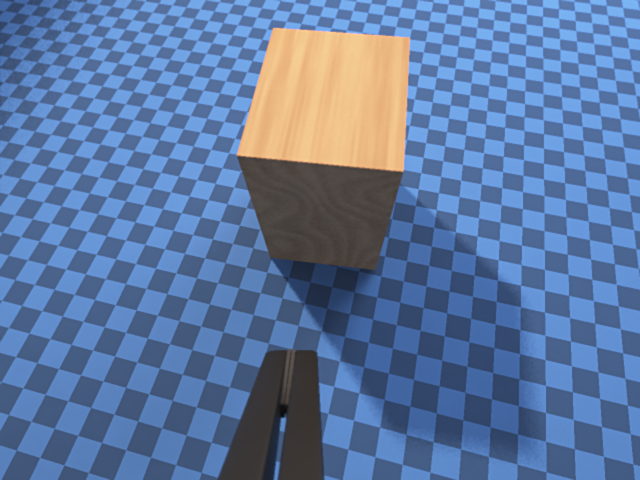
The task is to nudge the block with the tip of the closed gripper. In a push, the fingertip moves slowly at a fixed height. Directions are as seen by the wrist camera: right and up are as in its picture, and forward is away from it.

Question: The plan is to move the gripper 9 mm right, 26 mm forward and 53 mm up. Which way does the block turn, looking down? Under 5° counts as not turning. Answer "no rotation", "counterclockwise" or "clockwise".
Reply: no rotation

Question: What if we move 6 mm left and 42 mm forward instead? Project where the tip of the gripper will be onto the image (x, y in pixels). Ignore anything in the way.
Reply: (283, 323)

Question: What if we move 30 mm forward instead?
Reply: (297, 330)

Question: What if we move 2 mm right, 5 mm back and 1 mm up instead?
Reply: (298, 357)
